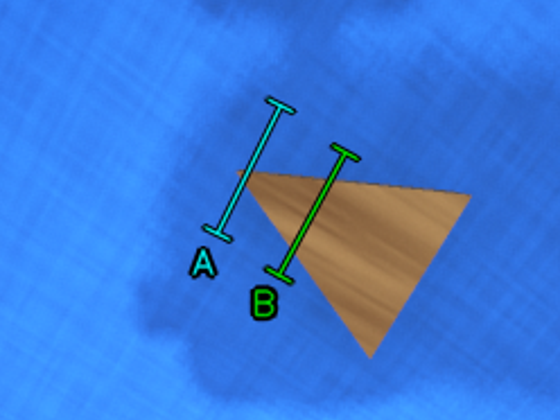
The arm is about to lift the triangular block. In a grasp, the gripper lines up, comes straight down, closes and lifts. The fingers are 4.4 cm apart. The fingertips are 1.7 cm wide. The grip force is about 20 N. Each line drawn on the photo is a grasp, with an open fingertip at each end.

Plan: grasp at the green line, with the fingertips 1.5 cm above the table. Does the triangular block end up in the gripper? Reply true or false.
true
